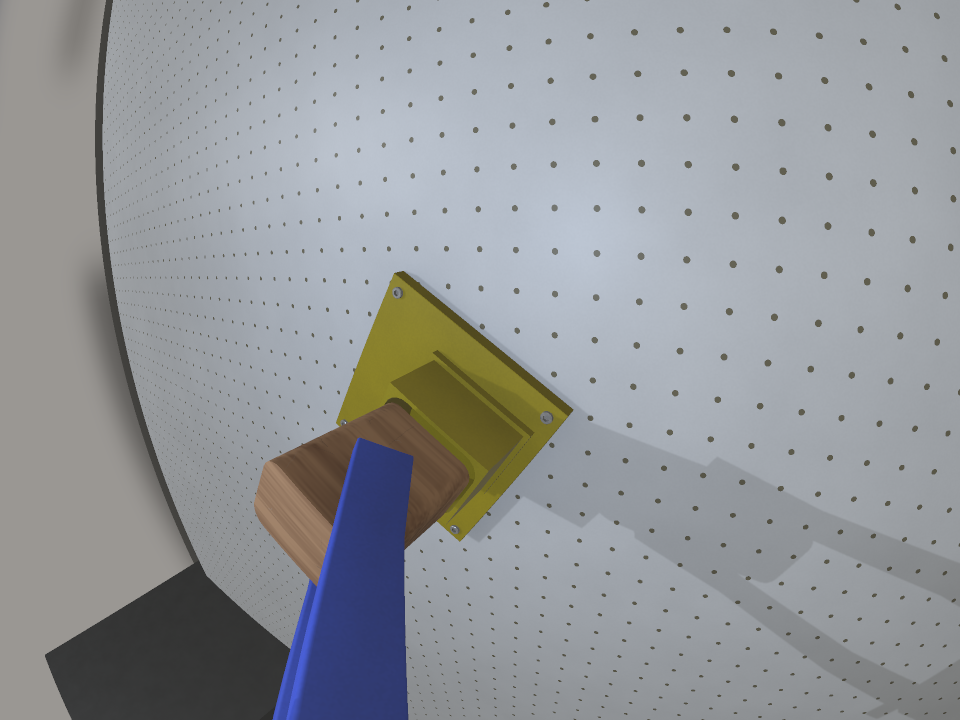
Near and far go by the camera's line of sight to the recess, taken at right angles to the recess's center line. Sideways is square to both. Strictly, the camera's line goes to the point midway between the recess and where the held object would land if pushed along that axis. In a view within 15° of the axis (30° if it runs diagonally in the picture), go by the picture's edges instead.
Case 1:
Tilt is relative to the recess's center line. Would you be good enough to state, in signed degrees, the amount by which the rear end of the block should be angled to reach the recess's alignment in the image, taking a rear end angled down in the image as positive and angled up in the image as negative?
+2°
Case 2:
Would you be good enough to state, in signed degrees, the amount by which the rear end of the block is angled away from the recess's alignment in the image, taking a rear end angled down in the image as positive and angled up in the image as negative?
-2°
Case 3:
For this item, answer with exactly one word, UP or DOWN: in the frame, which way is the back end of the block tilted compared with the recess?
UP
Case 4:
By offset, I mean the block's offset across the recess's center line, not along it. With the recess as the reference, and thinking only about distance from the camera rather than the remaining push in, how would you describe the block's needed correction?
Further from the camera
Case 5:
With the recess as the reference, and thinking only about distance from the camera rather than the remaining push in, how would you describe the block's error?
Closer to the camera than the target
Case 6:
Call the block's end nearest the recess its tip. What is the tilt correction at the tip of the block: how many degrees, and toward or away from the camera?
5° toward the camera
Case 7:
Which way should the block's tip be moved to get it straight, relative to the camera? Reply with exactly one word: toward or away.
toward
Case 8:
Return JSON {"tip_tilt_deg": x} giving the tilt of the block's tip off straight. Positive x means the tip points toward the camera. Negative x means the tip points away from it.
{"tip_tilt_deg": -5}
